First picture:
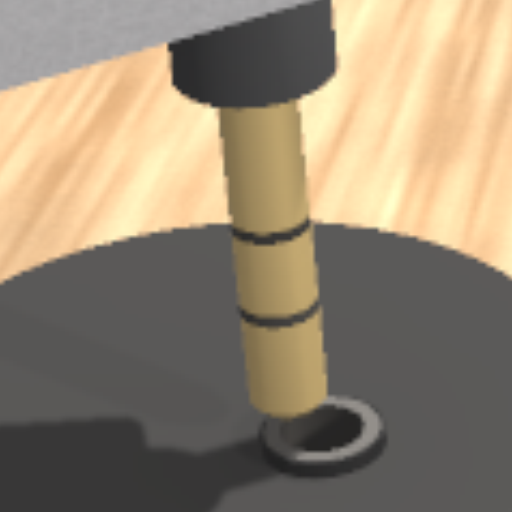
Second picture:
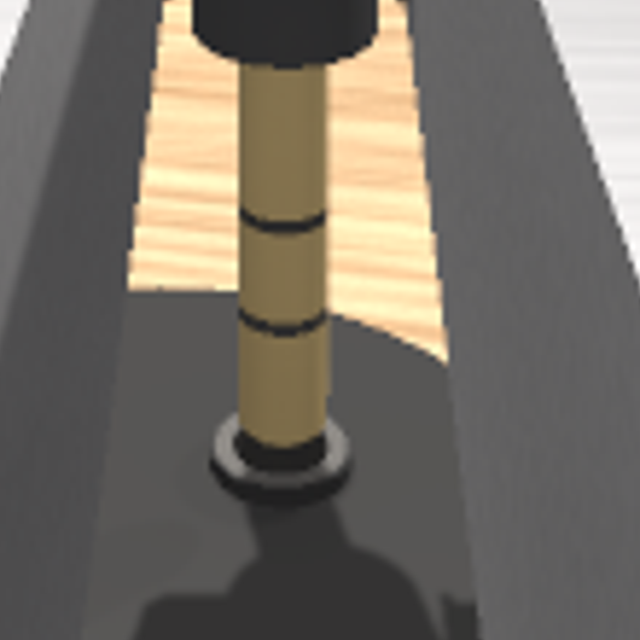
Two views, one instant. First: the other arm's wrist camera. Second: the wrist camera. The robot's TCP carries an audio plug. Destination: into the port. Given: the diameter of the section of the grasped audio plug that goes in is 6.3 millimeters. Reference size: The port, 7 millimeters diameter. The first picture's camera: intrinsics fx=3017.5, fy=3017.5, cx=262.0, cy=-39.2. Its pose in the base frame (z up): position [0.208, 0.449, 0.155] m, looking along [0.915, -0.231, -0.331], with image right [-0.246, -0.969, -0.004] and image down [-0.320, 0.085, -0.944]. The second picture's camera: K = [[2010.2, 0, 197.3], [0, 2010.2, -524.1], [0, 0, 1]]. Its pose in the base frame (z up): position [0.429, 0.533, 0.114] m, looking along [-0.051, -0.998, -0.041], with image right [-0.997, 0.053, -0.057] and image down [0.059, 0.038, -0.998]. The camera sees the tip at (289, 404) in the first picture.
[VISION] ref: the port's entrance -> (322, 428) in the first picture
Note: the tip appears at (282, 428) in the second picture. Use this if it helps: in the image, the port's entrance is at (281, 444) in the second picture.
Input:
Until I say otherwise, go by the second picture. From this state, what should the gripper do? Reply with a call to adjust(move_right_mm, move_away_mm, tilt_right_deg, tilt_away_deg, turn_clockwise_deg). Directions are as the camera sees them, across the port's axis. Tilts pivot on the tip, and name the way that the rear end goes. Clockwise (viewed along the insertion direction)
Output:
adjust(-0.1, 2.4, 0, 0, 0)
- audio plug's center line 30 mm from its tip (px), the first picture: (254, 71)
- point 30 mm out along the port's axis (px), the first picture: (289, 99)
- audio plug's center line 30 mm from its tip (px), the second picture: (284, 28)
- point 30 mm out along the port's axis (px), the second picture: (282, 52)
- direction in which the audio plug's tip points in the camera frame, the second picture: [0.00, 0.99, 0.14]
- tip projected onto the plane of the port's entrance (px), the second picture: (282, 465)
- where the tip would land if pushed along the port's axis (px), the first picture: (292, 434)
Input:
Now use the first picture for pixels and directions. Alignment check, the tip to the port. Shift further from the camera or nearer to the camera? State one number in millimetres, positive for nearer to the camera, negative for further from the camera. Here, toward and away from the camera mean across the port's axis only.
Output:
-0.4
